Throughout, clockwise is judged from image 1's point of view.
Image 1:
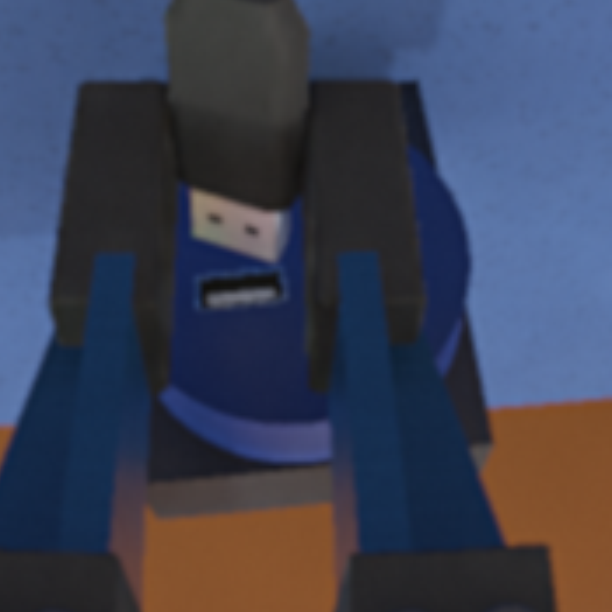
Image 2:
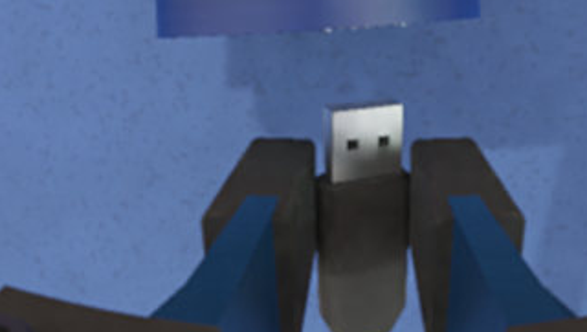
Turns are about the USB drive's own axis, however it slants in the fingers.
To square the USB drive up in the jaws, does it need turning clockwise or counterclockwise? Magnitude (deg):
Counterclockwise, 22°
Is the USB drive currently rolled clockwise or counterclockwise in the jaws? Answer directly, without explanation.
Clockwise
